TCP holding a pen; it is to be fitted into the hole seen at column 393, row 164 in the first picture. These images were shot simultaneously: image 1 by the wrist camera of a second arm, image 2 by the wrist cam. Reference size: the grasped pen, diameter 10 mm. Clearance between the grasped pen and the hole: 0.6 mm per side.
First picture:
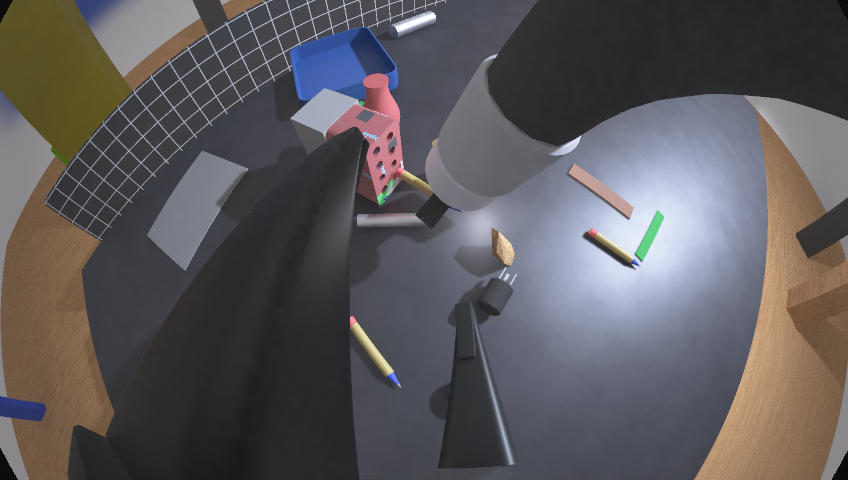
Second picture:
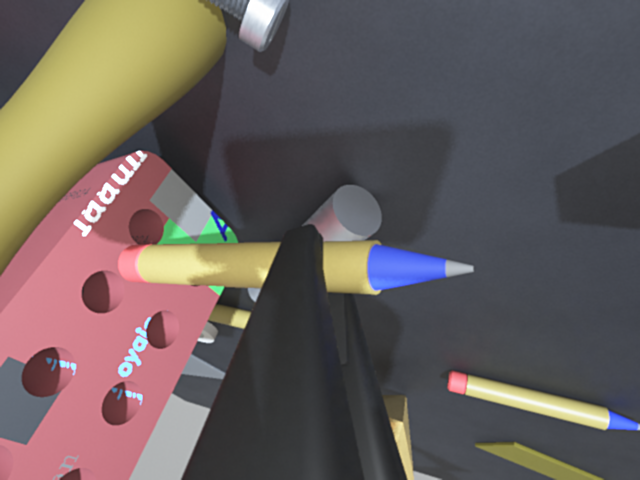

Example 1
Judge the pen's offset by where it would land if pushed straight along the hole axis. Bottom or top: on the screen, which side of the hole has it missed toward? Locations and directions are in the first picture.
bottom
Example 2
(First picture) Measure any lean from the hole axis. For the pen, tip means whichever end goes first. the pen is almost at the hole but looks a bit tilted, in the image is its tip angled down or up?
its tip is angled up.
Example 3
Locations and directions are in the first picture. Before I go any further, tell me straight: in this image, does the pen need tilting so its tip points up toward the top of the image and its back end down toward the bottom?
No
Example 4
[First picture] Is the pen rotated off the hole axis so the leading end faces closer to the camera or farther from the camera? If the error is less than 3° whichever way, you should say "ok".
ok
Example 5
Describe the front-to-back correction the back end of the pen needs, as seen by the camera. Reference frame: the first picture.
Leaning away from the camera
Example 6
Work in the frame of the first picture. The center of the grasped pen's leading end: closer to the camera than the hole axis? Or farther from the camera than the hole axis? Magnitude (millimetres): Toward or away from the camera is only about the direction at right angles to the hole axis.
7.8 mm farther
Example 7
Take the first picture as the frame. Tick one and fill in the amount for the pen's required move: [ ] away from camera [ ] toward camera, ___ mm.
Toward camera, 7.8 mm
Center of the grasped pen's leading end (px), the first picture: (397, 171)
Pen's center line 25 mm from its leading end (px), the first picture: (415, 182)
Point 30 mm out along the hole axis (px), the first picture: (417, 175)
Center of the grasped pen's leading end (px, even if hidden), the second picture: (133, 263)
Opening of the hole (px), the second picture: (103, 291)
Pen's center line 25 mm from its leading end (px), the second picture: (200, 264)
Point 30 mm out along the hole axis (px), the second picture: (176, 293)
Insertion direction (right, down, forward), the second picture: [-0.84, 0.06, 0.55]
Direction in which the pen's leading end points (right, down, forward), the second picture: [-0.88, 0.02, 0.48]
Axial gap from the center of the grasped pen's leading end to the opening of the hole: 4.3 mm
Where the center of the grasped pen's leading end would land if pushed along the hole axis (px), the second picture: (124, 263)
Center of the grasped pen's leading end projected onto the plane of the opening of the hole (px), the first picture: (394, 169)
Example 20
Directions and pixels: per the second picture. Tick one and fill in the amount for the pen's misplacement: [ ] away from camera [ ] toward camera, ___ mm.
Away from camera, 5.3 mm
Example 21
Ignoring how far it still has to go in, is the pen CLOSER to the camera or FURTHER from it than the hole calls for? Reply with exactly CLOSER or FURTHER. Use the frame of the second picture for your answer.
FURTHER
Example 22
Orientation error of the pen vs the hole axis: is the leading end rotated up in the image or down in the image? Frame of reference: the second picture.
Up
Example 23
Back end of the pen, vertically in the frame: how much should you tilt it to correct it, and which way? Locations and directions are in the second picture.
2°, up
